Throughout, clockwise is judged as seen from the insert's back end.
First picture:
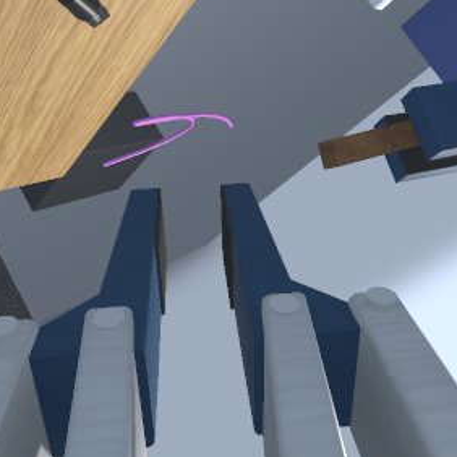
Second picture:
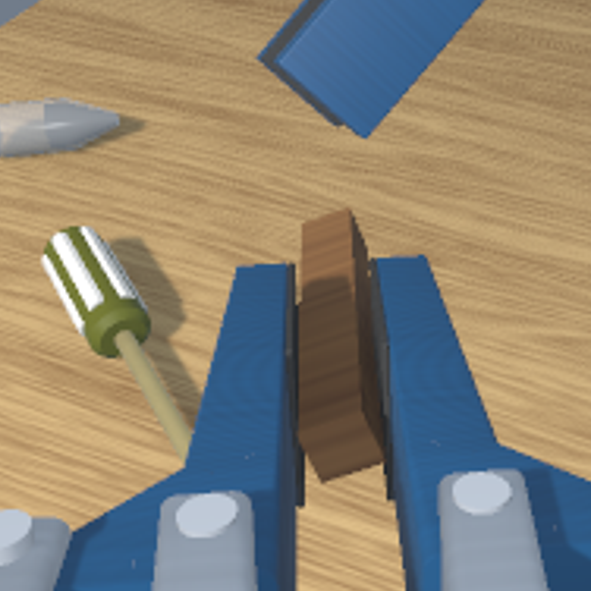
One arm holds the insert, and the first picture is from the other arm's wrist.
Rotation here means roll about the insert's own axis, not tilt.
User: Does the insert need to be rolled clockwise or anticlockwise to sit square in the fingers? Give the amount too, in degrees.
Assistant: clockwise, 18 degrees
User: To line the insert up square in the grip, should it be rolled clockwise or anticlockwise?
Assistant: clockwise
